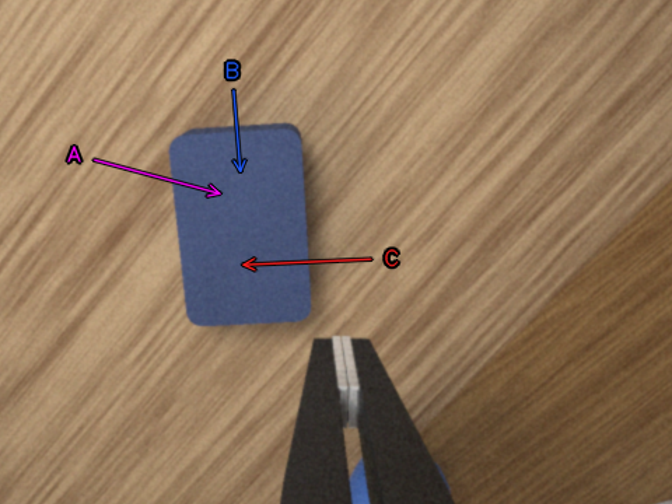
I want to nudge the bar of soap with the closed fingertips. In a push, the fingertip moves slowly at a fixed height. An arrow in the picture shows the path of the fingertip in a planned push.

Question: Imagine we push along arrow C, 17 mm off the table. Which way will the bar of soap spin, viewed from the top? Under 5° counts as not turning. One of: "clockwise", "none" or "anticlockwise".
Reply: clockwise
